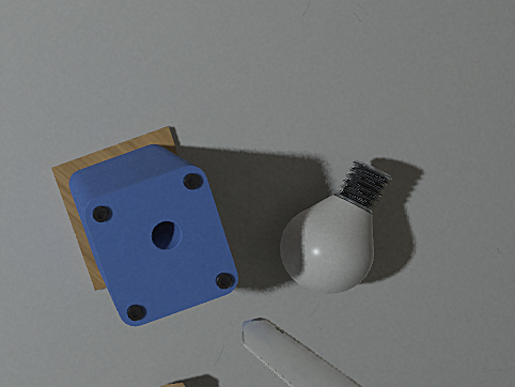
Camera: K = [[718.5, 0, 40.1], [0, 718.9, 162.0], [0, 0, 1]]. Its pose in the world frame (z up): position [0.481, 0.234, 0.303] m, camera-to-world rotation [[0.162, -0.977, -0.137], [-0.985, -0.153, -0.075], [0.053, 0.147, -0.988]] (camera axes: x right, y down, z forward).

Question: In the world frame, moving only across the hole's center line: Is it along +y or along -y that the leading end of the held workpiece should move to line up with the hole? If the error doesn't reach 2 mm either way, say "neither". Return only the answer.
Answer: neither

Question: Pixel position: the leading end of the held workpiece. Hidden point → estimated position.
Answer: (246, 325)

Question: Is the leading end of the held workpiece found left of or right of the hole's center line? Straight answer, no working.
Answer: Left

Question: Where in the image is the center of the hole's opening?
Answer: (166, 235)

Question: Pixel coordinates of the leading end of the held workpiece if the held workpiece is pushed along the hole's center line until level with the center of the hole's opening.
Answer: (164, 234)

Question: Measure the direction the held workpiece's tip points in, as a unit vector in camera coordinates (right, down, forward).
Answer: [-0.12, -0.09, 0.99]

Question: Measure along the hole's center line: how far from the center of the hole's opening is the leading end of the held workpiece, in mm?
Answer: 84.1 mm

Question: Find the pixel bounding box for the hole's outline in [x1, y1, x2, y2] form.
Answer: [152, 221, 181, 250]

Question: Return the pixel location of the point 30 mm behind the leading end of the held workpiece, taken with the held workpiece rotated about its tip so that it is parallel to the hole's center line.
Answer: (299, 384)

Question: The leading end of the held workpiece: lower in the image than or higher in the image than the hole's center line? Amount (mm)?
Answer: Higher, 0.3 mm

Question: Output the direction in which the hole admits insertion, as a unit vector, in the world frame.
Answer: [0.00, 0.00, -1.00]

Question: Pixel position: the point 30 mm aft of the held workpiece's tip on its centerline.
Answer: (309, 375)

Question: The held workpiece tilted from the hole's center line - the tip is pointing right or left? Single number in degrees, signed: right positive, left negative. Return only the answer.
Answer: -4

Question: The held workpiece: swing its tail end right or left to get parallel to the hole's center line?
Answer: Left

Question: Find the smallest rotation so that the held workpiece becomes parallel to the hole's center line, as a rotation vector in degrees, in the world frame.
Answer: [-3, -4, 0]

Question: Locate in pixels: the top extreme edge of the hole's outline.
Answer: (167, 221)

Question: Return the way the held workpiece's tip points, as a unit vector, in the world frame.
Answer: [-0.07, 0.05, -1.00]

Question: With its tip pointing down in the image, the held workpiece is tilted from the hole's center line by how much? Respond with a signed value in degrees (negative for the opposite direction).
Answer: 3

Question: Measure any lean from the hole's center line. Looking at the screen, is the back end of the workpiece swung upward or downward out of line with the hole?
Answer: upward

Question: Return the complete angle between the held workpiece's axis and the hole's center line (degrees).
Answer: 5 deg
